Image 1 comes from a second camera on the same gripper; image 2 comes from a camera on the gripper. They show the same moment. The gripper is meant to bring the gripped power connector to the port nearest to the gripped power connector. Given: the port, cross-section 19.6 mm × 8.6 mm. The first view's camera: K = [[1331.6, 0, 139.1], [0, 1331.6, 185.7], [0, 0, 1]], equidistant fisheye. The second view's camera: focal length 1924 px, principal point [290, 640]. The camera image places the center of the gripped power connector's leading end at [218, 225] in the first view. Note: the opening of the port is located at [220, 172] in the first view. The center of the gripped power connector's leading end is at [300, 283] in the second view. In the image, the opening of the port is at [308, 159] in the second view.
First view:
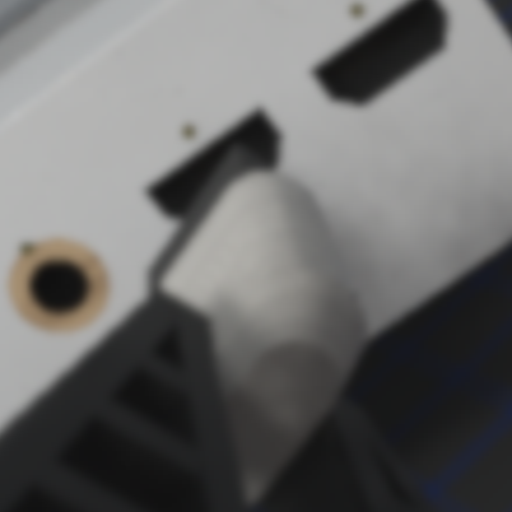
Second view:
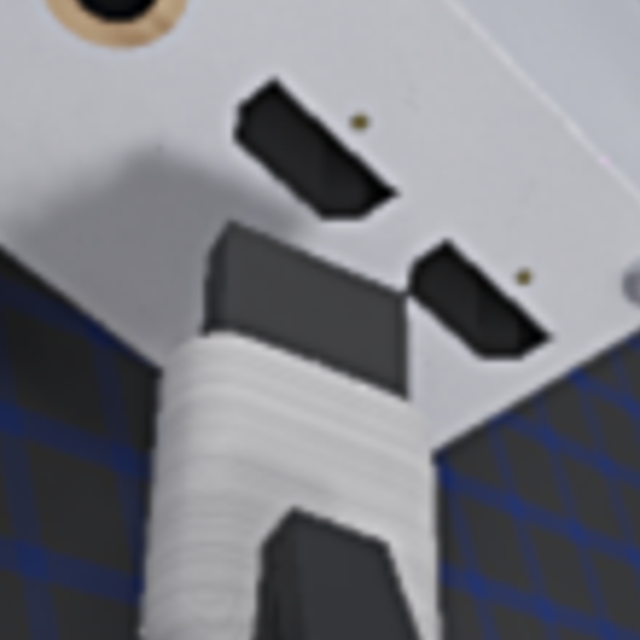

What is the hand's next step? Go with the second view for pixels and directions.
Turn the gripped power connector 20° clockwise, as seen from its rear end. Move the gripped power connector 1 mm right and 1 mm farther from the camera. Then guide it straight in.
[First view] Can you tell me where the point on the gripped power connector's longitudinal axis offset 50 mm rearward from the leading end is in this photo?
[256, 419]
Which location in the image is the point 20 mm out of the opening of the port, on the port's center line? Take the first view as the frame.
[230, 220]
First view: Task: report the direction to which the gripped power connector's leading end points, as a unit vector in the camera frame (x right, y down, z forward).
[-0.01, -0.30, 0.95]
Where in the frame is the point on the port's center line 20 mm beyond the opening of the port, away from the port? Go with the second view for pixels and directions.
[305, 290]
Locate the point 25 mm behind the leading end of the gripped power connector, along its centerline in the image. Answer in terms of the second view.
[296, 475]
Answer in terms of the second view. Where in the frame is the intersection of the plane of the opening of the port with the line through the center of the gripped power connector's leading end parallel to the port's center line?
[303, 148]
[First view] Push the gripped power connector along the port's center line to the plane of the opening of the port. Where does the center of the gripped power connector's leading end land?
[209, 174]
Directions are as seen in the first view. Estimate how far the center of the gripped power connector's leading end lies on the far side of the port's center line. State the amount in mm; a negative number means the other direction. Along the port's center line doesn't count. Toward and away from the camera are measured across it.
0
